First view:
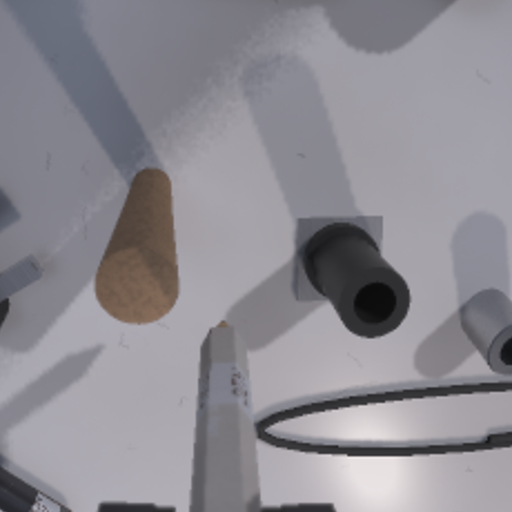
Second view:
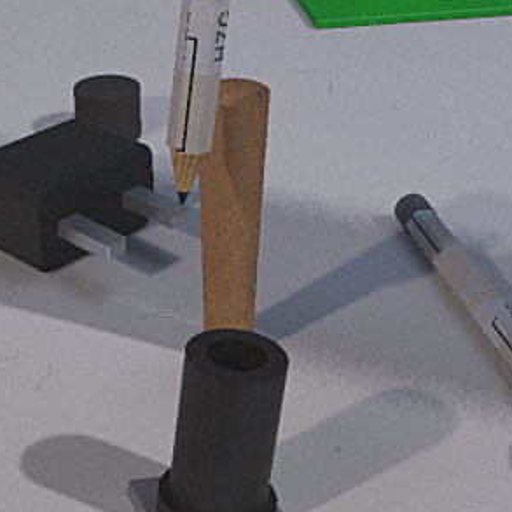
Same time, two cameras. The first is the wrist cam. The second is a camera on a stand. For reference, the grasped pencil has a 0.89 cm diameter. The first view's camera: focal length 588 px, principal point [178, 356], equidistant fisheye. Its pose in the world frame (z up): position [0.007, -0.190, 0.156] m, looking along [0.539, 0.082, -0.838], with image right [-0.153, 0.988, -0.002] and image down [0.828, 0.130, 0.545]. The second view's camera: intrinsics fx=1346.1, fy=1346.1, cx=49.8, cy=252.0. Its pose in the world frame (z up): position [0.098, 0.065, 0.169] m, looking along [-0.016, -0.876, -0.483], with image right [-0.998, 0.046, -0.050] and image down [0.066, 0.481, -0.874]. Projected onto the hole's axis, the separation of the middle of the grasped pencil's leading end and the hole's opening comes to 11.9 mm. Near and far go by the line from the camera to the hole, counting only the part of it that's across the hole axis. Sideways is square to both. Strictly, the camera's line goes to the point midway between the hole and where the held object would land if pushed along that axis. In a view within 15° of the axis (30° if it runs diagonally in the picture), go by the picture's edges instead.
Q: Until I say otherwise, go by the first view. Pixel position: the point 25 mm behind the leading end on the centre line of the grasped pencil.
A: [224, 376]
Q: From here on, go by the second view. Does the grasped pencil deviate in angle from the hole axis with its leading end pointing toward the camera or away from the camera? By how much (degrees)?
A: Toward, 3 degrees
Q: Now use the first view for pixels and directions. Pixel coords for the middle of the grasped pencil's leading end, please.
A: [222, 322]
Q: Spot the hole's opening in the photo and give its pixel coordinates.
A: [375, 303]
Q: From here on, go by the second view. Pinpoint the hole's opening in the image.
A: [236, 354]
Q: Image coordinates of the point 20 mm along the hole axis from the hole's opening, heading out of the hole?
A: [250, 254]
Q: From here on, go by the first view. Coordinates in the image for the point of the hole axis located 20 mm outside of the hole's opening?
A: [402, 338]
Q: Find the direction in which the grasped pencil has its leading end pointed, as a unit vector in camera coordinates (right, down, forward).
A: [0.06, -0.43, 0.90]
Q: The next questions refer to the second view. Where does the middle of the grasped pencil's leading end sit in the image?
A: [181, 203]
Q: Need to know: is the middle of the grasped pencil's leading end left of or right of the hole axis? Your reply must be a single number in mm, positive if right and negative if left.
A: -14
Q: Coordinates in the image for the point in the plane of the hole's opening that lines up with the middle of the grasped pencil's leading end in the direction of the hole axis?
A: [176, 257]
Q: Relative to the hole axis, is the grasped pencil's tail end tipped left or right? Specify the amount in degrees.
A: 0 degrees
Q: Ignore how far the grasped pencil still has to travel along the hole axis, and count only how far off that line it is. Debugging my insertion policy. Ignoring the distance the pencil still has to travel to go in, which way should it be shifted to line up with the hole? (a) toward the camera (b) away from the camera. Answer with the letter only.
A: a
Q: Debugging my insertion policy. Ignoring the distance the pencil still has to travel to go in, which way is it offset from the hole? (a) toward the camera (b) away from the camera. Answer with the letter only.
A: b
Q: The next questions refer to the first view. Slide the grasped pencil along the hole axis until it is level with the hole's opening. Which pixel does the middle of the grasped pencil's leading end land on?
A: [219, 302]
